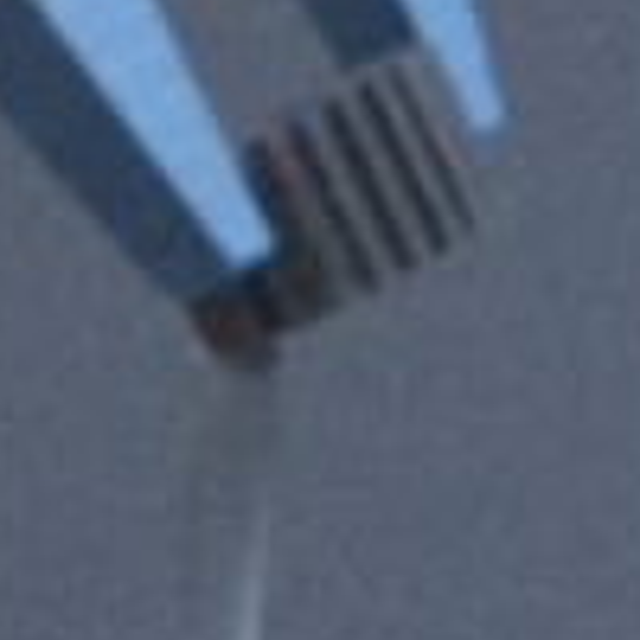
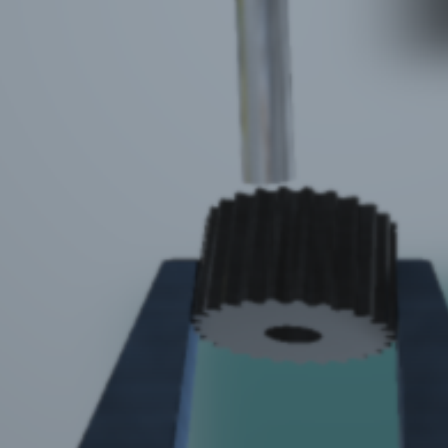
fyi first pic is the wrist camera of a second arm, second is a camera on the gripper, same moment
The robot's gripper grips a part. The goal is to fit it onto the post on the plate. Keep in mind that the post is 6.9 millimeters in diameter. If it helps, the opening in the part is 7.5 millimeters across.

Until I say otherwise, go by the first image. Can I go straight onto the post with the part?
No. Tilt the part's tail end 31° right and 16° closer to the camera, pivoting on its leading end. Shift the part 8.8 mm left and 1.5 mm farther from the camera. Then push it straight on.
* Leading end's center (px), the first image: [358, 279]
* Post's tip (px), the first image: [240, 354]
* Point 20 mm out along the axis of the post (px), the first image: [259, 120]
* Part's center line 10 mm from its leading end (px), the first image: [302, 166]
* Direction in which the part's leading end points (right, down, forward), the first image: [0.47, 0.87, 0.16]
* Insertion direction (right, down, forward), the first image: [0.00, 0.84, 0.54]
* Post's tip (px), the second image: [268, 179]
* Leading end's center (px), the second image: [302, 227]
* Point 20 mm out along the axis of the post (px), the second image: [274, 339]
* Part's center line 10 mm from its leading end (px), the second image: [296, 301]
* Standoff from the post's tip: 7.9 mm
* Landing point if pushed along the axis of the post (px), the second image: [299, 168]
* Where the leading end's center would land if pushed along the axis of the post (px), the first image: [348, 370]
